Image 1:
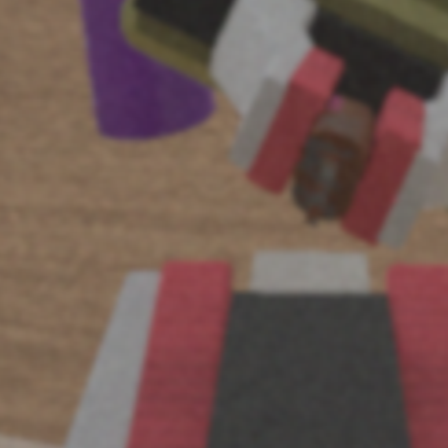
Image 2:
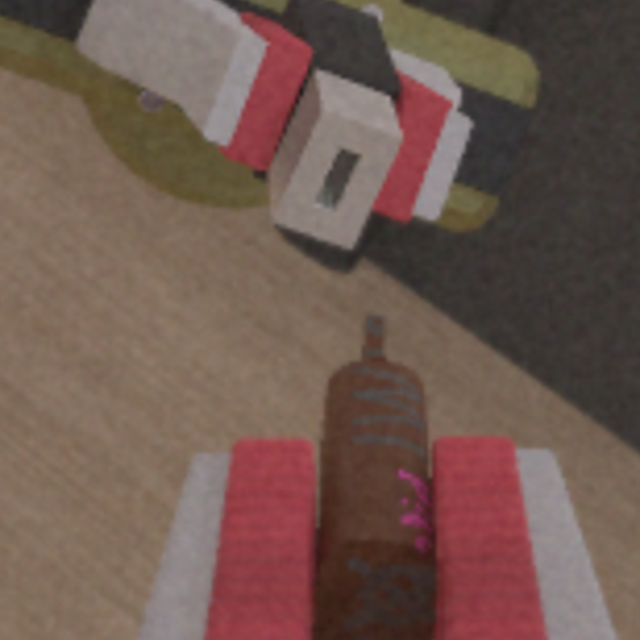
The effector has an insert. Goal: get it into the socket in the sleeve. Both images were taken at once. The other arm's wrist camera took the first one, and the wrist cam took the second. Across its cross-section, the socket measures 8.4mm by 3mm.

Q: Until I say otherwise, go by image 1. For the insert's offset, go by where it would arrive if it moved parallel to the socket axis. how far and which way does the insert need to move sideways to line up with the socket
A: 1.1 mm left
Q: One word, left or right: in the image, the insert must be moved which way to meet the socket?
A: left
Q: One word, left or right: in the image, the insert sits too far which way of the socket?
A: right
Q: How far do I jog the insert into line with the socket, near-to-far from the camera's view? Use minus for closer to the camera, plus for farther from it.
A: +1.4 mm
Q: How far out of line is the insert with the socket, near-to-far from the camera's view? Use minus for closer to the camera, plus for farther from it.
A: -1.4 mm
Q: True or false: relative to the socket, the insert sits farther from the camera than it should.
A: False
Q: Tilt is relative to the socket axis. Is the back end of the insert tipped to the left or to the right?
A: right
